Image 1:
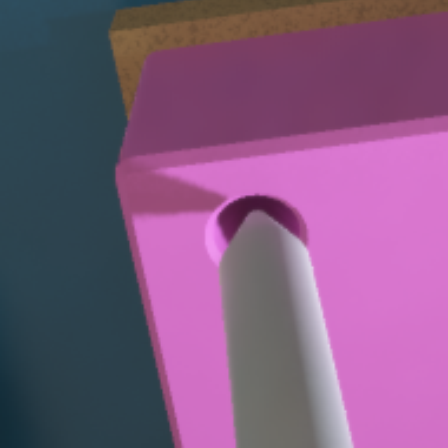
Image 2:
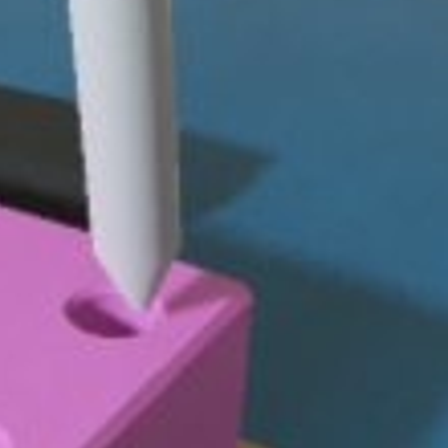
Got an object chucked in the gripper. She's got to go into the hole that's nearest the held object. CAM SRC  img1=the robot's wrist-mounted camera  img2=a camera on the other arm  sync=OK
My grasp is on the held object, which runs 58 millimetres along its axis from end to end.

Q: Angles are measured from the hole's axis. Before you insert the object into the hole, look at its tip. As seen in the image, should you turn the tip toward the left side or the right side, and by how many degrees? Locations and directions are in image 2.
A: The left side, 4.1 degrees

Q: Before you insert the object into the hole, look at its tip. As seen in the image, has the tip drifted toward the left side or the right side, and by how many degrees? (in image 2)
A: The right side, 4.1 degrees

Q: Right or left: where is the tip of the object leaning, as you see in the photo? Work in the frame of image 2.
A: right

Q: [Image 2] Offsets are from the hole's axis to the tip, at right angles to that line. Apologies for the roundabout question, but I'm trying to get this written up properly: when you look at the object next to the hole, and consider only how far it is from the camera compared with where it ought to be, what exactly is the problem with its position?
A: It's too close to the camera

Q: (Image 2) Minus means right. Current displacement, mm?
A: -3 mm

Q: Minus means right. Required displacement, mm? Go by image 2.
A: 3 mm

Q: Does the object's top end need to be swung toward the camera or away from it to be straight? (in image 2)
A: The top end needs to be swung away from the camera.

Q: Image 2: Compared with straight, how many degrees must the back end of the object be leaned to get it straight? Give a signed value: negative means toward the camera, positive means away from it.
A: +5.5°

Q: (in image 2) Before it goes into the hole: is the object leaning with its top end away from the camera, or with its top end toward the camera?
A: toward
